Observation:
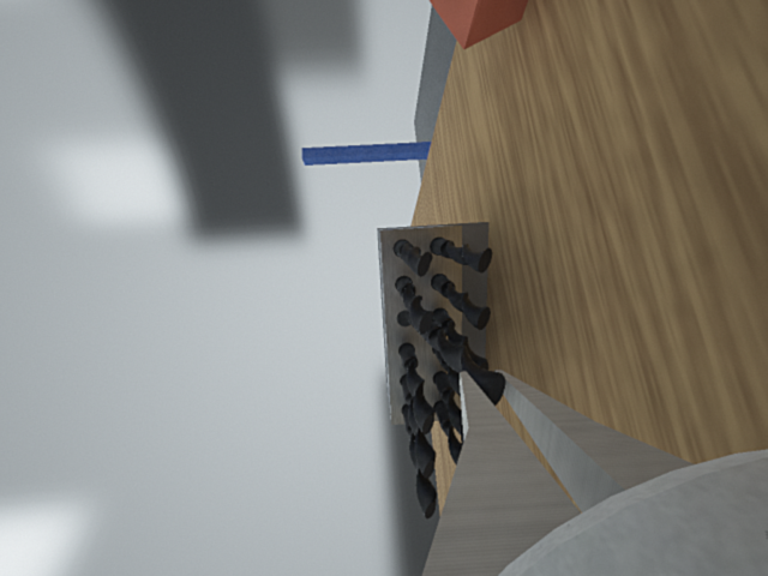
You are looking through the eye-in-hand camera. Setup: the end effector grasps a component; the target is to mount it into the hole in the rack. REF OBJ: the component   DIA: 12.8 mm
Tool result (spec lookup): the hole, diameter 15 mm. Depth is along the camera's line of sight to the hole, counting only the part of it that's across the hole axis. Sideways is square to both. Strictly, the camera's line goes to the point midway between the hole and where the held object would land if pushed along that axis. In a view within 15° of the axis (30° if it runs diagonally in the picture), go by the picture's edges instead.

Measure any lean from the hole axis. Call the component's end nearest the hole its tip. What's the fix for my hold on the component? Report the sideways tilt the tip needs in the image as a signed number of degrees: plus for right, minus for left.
7°

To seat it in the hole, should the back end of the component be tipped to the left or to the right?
left

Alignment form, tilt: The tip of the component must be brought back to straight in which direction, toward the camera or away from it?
The tip must be brought back 4° toward the camera.

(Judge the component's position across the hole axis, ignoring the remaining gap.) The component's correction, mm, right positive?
-8 mm

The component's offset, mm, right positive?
8 mm

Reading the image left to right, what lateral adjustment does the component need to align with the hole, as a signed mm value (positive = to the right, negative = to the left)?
-8 mm

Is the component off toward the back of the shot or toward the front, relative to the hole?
Toward the front
